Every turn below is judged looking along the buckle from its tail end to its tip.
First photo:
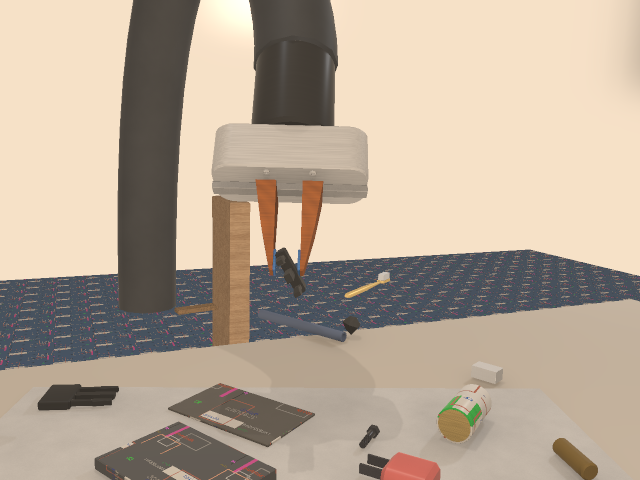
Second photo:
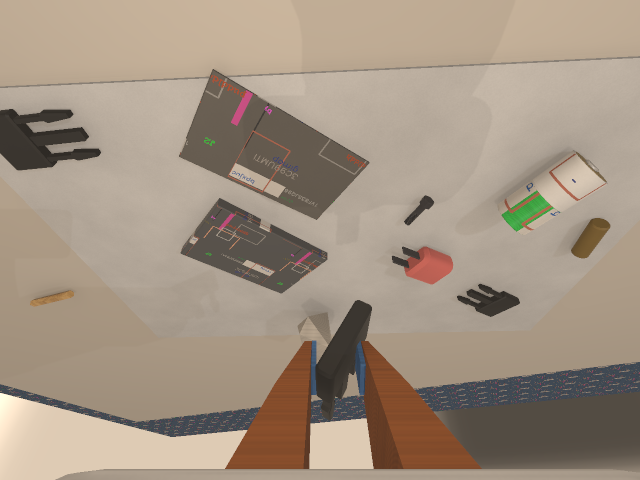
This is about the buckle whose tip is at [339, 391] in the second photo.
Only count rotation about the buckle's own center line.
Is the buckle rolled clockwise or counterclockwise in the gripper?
Clockwise

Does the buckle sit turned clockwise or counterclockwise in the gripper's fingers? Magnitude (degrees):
Clockwise, 30 degrees
